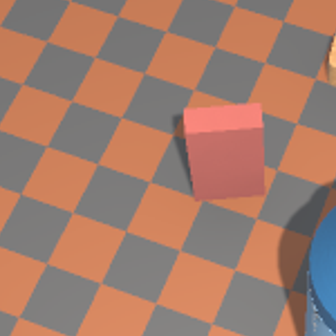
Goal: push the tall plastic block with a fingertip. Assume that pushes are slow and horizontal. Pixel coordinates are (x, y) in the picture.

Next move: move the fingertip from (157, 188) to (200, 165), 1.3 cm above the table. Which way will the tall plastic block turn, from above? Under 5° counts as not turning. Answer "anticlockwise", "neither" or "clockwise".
clockwise
